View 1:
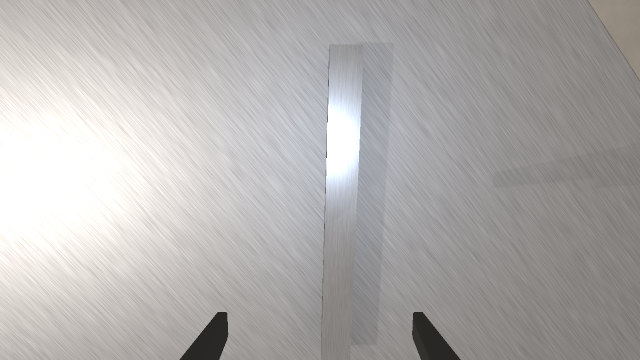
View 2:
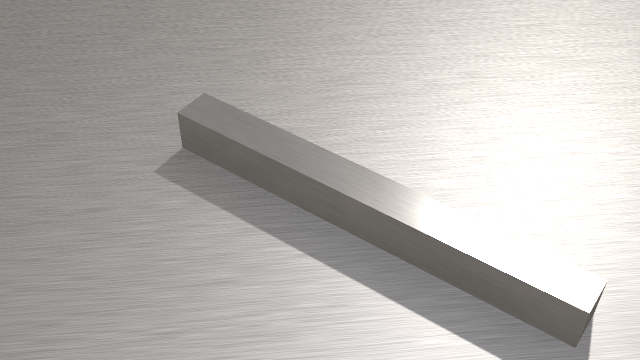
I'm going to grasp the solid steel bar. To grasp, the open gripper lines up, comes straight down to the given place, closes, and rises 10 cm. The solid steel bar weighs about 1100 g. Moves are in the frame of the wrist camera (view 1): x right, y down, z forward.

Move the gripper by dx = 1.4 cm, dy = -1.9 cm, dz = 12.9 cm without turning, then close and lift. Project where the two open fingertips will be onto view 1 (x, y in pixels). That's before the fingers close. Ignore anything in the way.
(293, 225) and (386, 225)

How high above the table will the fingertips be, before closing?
3.2 cm

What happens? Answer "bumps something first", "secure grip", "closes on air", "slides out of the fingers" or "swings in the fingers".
closes on air

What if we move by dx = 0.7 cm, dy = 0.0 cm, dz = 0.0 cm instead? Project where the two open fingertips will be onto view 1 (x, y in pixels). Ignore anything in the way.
(246, 323) and (431, 323)

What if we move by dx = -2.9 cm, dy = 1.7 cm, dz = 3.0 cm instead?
(179, 335) and (328, 335)

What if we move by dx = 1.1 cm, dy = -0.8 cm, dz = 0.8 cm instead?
(262, 294) and (437, 295)

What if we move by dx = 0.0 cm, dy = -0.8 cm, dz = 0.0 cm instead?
(227, 300) and (412, 300)

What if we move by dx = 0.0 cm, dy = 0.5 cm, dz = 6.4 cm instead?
(258, 284) and (381, 284)

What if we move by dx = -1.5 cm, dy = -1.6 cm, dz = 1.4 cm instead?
(198, 269) and (364, 269)
